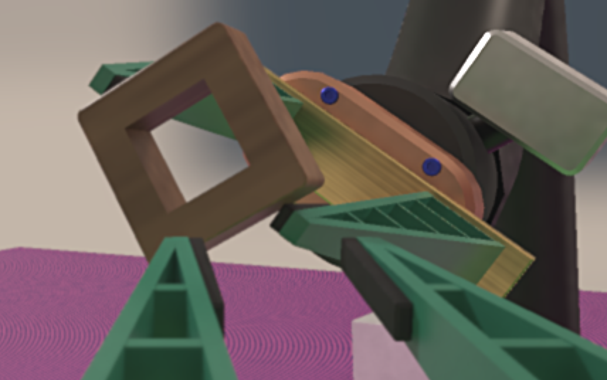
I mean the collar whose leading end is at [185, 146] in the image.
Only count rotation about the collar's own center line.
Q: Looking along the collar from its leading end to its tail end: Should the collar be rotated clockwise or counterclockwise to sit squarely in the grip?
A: Counterclockwise
